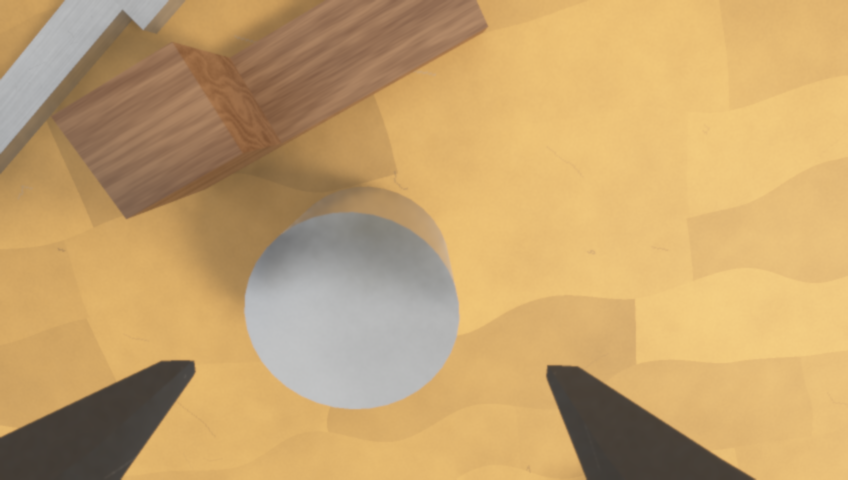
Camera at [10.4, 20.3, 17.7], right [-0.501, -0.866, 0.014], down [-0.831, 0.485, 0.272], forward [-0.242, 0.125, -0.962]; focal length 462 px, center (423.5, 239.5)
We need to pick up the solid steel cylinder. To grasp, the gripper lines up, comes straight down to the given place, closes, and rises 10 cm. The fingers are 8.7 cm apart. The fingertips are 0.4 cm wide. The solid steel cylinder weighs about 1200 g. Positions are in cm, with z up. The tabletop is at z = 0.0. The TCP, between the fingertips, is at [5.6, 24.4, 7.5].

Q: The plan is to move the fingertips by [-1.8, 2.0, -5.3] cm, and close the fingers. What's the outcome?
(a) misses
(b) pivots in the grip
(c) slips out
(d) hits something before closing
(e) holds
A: c

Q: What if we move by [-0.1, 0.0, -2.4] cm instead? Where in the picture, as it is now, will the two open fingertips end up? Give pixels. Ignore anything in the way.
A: [235, 326] and [527, 330]

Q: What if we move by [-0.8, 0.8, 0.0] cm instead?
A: [189, 405] and [532, 409]
